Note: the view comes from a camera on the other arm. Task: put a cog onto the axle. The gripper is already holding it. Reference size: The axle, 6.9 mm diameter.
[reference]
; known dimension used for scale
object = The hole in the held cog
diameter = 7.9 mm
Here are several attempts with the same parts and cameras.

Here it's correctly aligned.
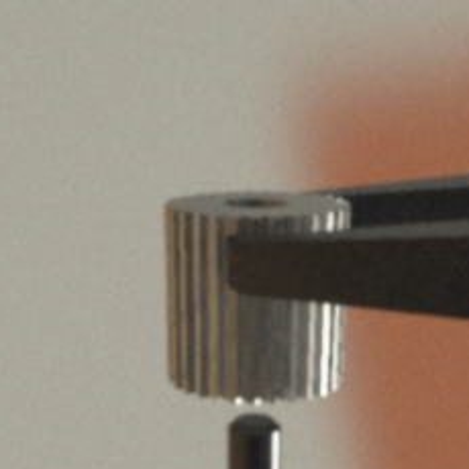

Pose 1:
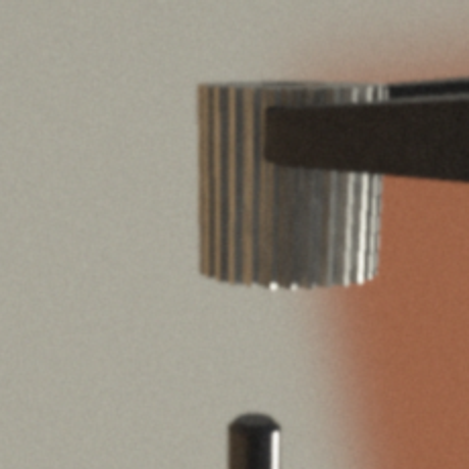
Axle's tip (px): (254, 419)
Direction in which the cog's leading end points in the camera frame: [0.00, 0.92, 0.39]

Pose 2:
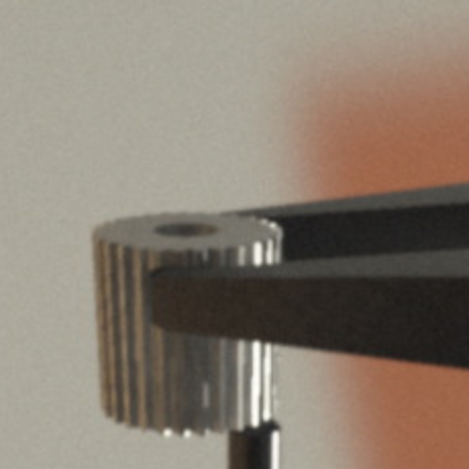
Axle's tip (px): (254, 419)
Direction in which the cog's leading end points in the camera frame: [0.00, 0.90, 0.43]

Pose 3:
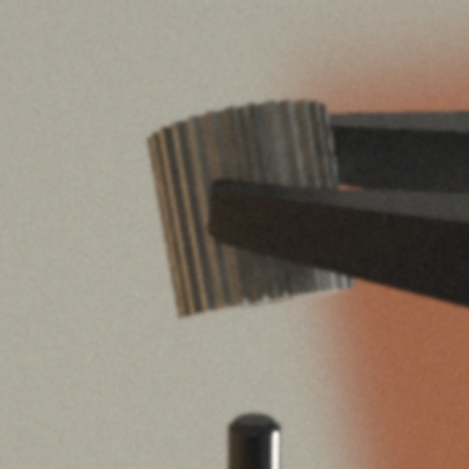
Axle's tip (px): (254, 419)
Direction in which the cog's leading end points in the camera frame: [0.17, 0.98, 0.14]

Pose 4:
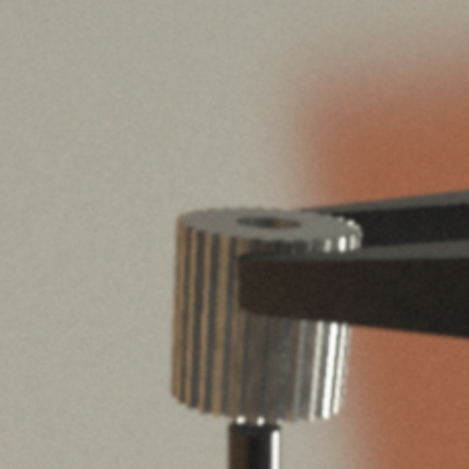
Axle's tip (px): (254, 419)
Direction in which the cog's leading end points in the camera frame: [-0.05, 0.91, 0.41]

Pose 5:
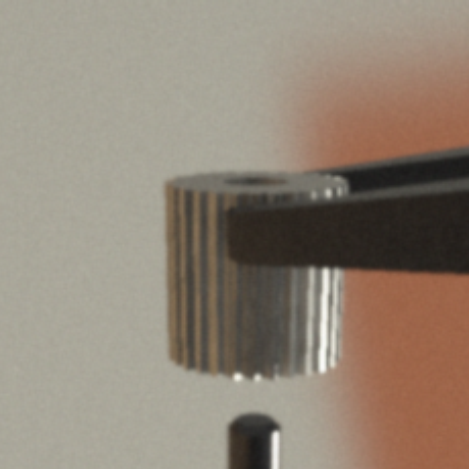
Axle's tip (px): (254, 419)
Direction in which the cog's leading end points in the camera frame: [0.00, 0.92, 0.39]

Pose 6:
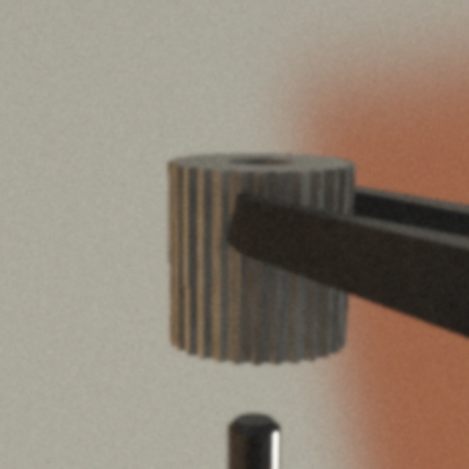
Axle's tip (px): (254, 419)
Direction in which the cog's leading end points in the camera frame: [-0.01, 0.92, 0.39]

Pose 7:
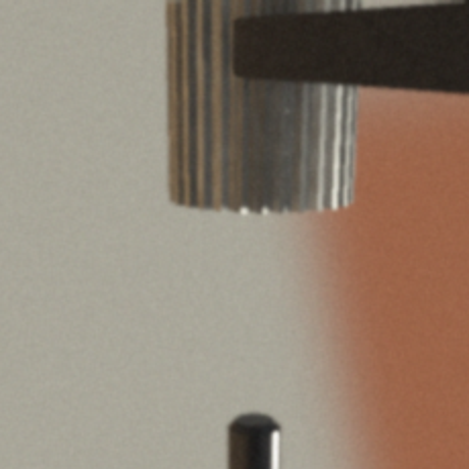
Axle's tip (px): (254, 419)
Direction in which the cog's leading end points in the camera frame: [0.00, 0.92, 0.40]
